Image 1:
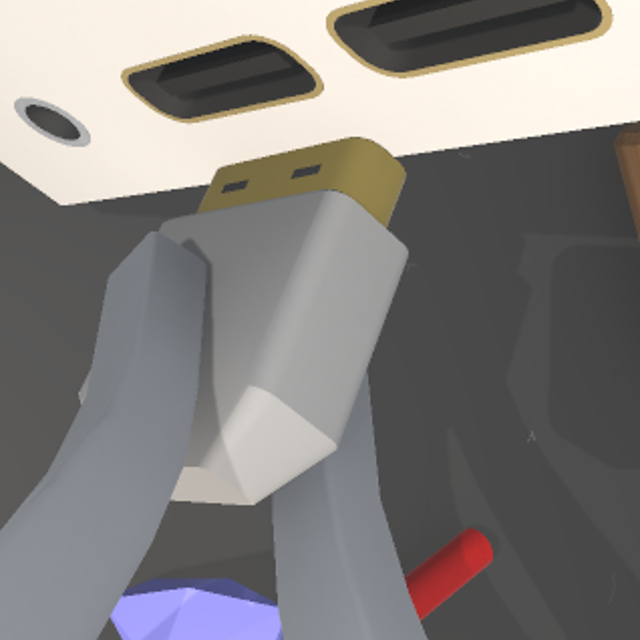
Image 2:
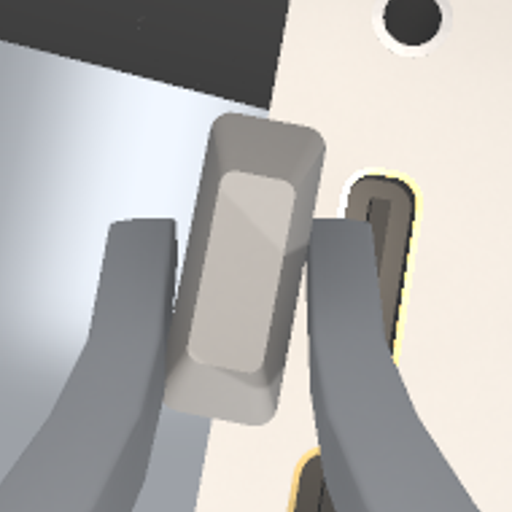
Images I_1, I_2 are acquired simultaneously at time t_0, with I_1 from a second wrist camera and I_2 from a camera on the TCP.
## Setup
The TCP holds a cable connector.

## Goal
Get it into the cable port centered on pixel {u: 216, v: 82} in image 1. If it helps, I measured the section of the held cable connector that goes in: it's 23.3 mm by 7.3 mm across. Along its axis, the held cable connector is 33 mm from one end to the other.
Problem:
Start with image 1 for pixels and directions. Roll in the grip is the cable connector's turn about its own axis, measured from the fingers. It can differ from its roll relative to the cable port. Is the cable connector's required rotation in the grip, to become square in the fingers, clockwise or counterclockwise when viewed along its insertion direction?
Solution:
Counterclockwise
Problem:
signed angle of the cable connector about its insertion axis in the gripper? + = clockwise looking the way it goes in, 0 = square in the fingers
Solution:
+11°
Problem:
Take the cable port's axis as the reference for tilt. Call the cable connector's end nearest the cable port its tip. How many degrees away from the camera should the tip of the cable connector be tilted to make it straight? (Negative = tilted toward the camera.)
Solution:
-4°
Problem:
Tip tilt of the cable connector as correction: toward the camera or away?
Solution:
As correction, the tip should be tilted 4° toward the camera.
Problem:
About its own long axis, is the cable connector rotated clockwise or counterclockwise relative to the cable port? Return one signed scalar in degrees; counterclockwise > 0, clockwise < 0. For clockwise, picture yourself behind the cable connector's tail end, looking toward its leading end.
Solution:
-1
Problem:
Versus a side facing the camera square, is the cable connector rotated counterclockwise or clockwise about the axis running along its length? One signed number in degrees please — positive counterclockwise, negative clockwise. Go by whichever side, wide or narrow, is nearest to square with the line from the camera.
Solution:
-34
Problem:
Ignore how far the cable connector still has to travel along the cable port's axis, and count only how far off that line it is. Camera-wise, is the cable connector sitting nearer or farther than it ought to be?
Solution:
farther
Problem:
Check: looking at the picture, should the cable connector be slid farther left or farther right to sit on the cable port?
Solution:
Farther left
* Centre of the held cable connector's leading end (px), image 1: (307, 172)
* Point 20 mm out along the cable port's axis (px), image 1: (122, 269)
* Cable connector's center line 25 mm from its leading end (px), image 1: (207, 403)
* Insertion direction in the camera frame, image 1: [0.38, -0.80, 0.46]
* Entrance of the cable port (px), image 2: (368, 281)
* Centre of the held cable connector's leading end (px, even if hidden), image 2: (248, 252)
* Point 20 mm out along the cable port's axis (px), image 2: (380, 281)
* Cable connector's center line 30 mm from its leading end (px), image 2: (242, 268)
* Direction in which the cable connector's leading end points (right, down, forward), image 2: [0.00, 0.13, 0.99]
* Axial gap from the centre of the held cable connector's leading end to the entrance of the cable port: 0.9 mm
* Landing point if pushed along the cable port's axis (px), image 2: (248, 253)
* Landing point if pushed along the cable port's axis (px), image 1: (310, 165)
